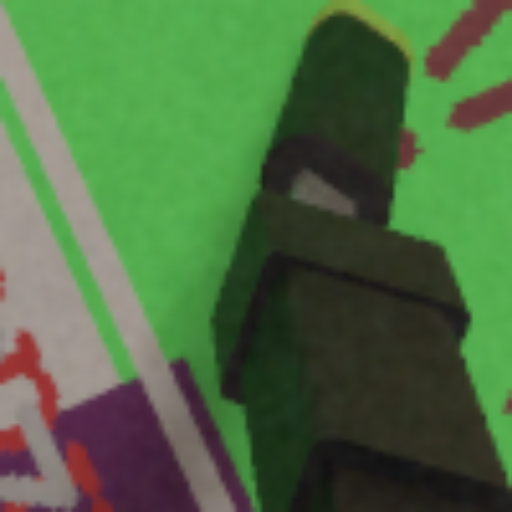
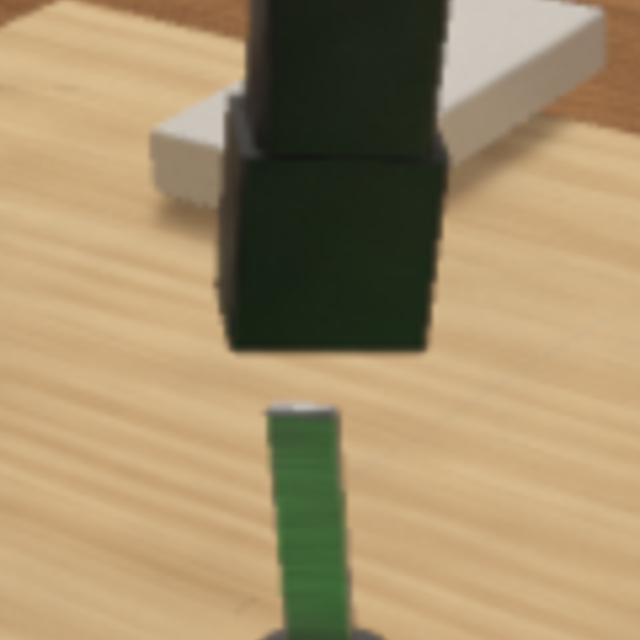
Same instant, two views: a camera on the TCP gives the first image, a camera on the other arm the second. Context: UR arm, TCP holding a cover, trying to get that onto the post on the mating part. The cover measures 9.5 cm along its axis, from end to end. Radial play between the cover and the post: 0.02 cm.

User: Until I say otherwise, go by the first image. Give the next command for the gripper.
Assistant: Tilt the cover's tail end 7° to the left and 5° toward the top of the picture, pivoting on its leading end. Roll it 16° clockwise, as seen from its tail end. Shift the cover 2 mm to the left and 1 mm toward the top of the picture. Then guide it straight on.
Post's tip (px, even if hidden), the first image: (311, 252)
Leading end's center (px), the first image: (328, 285)
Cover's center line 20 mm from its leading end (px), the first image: (350, 372)
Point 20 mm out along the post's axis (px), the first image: (297, 311)
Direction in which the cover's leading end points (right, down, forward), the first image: [-0.12, -0.11, 0.99]
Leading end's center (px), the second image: (319, 319)
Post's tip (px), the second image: (302, 406)
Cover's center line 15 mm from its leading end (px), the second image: (336, 140)
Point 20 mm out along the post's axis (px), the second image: (283, 171)
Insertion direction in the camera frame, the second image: [0.03, 0.85, 0.53]
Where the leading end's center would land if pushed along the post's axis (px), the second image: (325, 406)
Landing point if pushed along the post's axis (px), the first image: (332, 264)
